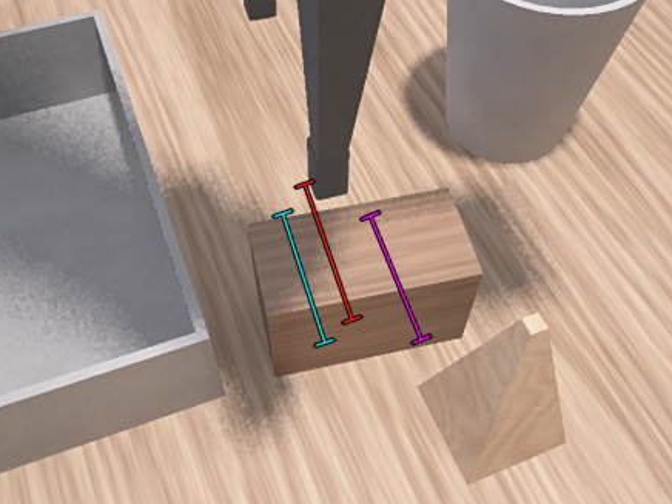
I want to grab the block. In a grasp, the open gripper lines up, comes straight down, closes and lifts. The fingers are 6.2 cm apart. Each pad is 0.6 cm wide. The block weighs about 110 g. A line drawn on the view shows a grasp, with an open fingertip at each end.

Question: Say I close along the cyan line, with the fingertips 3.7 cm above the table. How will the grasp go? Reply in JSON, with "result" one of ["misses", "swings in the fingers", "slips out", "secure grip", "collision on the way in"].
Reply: {"result": "secure grip"}
